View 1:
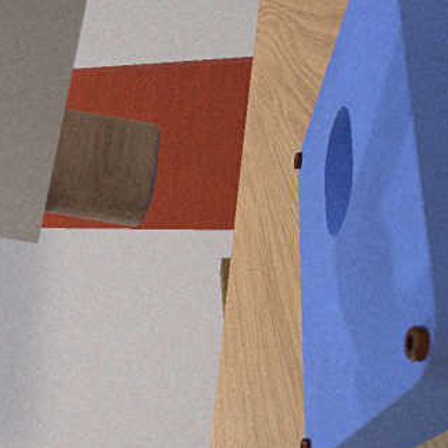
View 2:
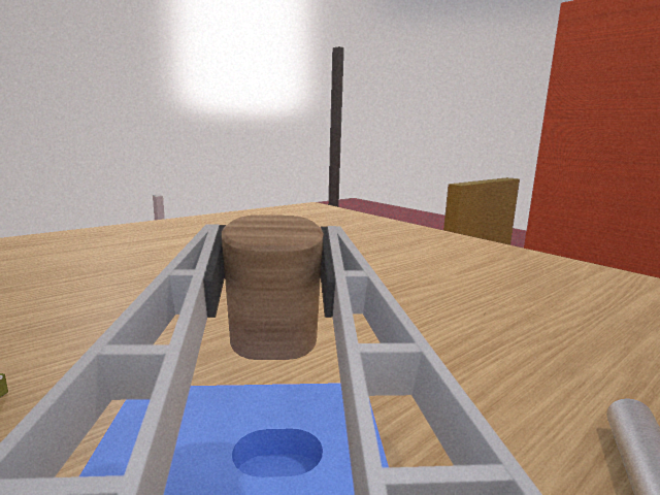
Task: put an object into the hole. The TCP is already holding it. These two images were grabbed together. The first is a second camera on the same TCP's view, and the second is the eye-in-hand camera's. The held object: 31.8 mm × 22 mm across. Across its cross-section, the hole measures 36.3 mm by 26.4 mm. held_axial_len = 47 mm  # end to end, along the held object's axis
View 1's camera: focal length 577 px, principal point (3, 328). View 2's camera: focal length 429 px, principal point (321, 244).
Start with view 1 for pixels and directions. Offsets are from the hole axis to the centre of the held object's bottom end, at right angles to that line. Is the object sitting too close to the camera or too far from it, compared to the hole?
Too close

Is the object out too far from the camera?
No

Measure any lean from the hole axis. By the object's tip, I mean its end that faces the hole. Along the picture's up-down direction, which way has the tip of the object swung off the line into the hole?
Downward

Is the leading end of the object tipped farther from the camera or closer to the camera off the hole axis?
farther

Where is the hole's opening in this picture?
(337, 171)

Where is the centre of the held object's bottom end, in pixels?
(149, 176)

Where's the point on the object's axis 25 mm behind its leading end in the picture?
(65, 162)

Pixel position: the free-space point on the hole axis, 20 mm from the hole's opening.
(257, 173)

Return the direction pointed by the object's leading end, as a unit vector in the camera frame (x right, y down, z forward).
[0.98, 0.18, -0.04]

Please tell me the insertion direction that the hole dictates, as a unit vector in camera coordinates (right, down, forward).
[0.96, 0.06, -0.28]

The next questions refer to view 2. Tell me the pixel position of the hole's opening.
(277, 451)

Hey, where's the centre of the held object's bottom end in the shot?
(273, 340)

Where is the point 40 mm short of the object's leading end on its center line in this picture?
(272, 247)

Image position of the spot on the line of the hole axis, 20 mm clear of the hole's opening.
(277, 408)

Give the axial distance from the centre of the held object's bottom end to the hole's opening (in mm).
49.7 mm

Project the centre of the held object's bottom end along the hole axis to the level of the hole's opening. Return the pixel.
(274, 452)

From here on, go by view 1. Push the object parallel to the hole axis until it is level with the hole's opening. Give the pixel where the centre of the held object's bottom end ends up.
(338, 173)

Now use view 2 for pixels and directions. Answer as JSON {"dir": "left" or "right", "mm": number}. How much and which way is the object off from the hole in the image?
{"dir": "left", "mm": 1.3}

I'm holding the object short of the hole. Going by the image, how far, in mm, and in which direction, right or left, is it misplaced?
1.3 mm, left
